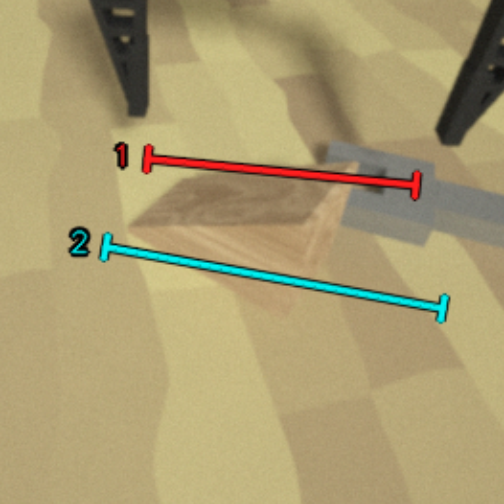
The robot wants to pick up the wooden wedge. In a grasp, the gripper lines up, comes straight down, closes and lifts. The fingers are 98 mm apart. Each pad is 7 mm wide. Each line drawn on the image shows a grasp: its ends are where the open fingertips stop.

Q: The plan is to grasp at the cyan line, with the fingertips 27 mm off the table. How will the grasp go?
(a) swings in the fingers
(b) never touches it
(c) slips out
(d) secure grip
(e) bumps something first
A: b
